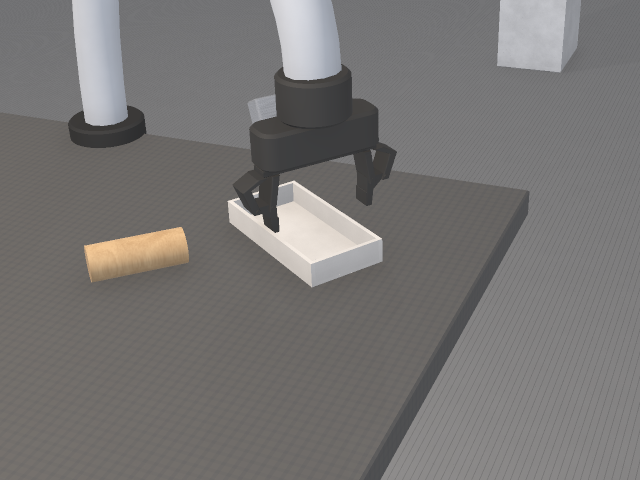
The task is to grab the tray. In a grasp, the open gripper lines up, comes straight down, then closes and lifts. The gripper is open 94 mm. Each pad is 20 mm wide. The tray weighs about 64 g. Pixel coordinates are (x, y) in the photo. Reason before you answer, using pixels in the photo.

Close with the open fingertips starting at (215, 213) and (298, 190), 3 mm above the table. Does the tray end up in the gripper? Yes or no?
Way in: clear.
Between the pads: nothing. They close 6 mm to the side of it.
Answer: No
